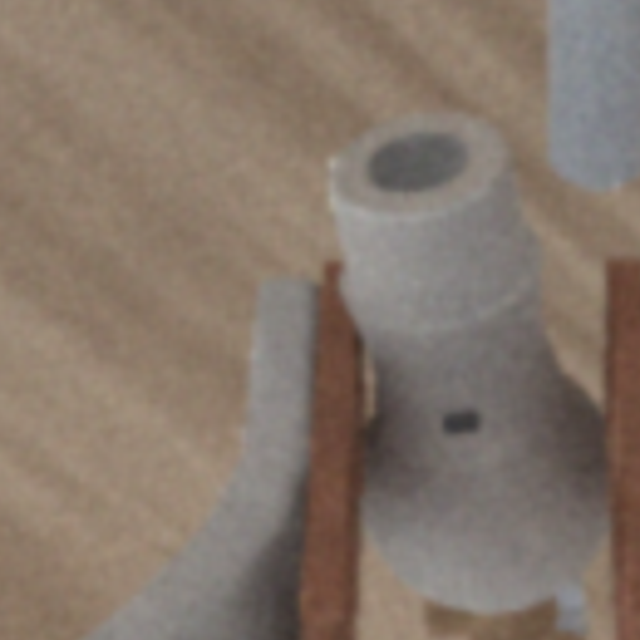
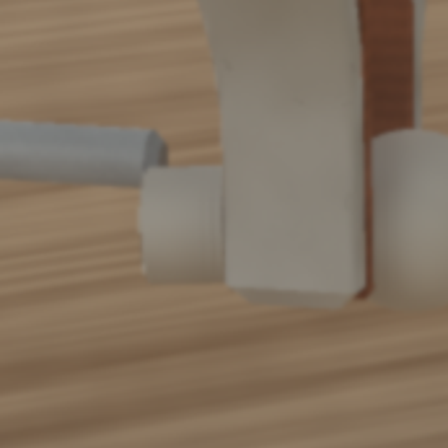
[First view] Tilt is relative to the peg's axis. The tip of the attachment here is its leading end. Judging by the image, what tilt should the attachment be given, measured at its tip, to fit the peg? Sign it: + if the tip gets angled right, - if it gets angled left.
9°
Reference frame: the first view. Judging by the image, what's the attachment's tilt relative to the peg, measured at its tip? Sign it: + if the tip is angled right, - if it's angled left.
-9°
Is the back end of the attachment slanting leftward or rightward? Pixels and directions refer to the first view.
It slants rightward.
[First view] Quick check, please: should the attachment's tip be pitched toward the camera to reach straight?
Yes
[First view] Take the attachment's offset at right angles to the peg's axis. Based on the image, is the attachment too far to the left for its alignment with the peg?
Yes
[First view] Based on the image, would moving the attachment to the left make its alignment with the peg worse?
Yes
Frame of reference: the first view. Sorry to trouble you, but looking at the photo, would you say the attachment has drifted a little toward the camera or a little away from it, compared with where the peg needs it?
away
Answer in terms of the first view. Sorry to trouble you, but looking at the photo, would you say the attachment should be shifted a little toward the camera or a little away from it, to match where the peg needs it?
toward
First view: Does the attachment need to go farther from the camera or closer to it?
Closer to the camera, by 3.5 mm.
